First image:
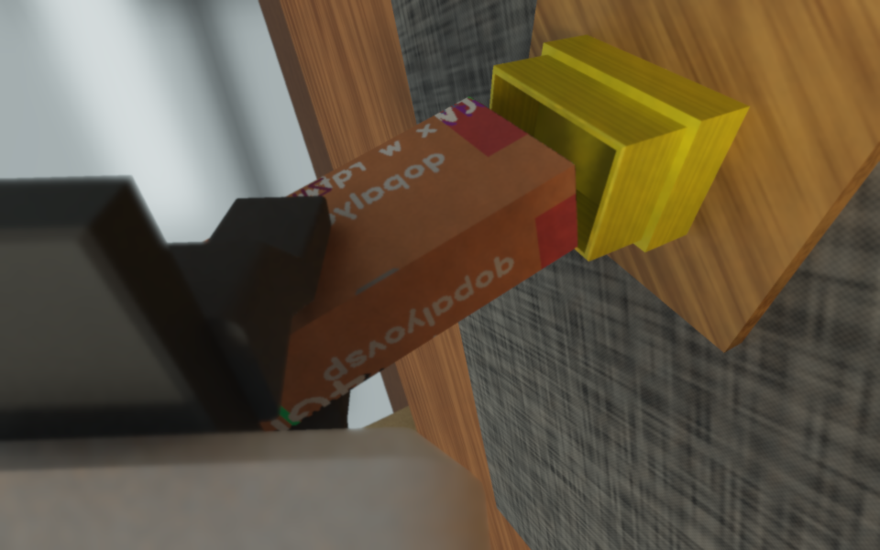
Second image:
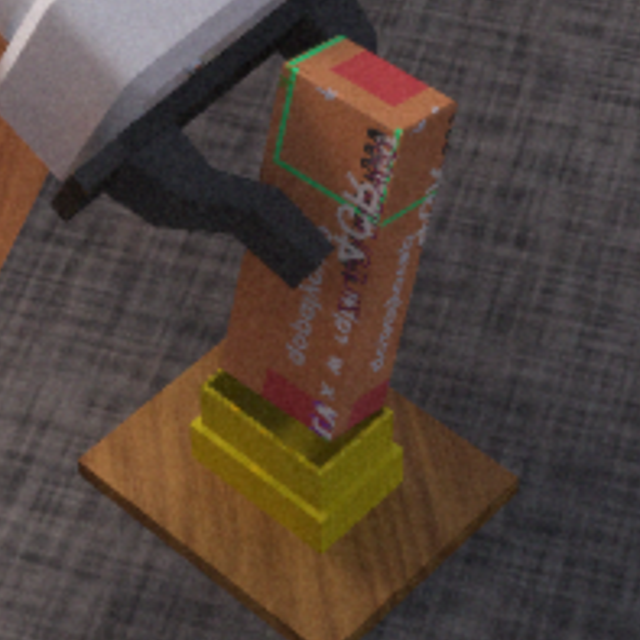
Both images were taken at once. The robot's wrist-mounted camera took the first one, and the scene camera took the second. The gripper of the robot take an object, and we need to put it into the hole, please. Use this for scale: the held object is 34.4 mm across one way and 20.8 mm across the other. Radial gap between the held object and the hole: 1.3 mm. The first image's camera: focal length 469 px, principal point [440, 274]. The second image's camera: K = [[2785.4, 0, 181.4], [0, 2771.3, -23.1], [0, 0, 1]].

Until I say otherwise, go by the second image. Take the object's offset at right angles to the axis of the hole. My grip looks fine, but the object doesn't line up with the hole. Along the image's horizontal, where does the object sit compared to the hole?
To the right of it.

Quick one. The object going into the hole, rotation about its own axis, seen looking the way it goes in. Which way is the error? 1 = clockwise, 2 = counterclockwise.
2

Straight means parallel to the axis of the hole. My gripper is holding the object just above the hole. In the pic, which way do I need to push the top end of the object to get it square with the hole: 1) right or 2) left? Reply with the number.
2

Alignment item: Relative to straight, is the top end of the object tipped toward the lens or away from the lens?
The top end is tipped 12° away from the lens.

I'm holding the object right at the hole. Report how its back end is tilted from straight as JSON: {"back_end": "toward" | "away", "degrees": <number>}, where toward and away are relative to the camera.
{"back_end": "away", "degrees": 12}

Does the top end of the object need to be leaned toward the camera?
Yes
